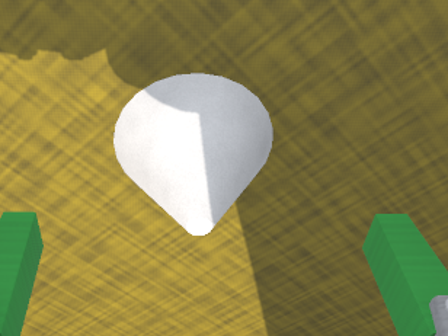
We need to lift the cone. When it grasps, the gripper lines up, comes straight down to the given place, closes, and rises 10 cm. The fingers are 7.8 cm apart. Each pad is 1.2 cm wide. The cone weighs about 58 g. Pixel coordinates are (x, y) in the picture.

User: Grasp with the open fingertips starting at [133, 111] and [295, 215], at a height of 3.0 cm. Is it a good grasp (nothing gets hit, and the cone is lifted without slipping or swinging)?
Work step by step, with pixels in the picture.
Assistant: Way in: clear.
The fingers overlap it by 1.1 cm from their tips.
They meet a corner or a slope.
That's too steep for friction to hold.
Answer: No
